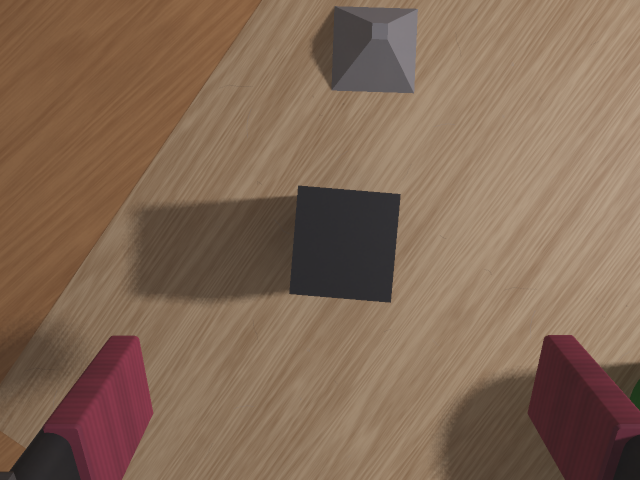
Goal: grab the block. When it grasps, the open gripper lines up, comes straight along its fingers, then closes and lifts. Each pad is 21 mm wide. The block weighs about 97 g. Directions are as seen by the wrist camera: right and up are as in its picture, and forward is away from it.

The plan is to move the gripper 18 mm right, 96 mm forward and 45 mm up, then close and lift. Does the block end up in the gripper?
Yes

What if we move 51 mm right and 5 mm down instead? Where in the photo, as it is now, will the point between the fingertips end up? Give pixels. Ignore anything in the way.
[549, 396]

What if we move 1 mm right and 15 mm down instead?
[344, 436]

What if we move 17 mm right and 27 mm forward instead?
[391, 348]

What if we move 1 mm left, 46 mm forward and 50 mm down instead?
[330, 479]

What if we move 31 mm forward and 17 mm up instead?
[335, 289]

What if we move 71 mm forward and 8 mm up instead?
[332, 302]

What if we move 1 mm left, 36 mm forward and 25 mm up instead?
[332, 264]
